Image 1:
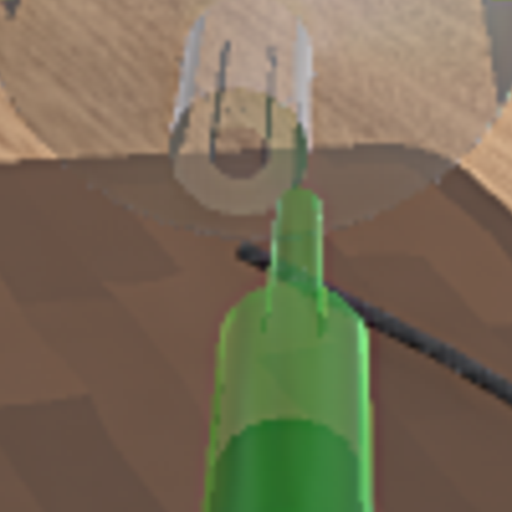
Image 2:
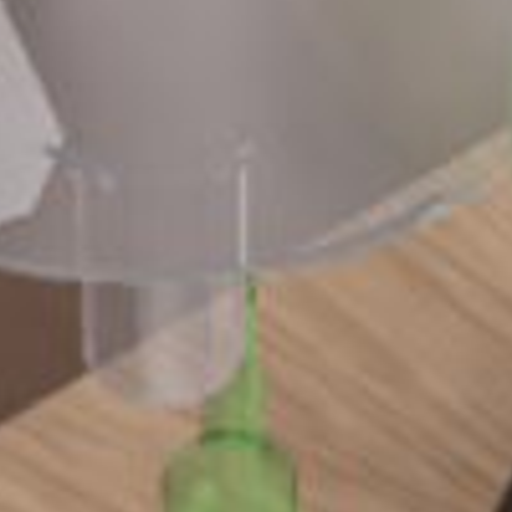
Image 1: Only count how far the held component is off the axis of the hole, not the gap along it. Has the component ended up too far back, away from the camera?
Yes
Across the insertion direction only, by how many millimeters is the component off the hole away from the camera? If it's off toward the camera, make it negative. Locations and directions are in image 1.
+4.4 mm
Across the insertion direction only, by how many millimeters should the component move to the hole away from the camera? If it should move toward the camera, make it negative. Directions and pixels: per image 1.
-4.4 mm
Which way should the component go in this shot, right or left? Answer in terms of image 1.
It should go left.
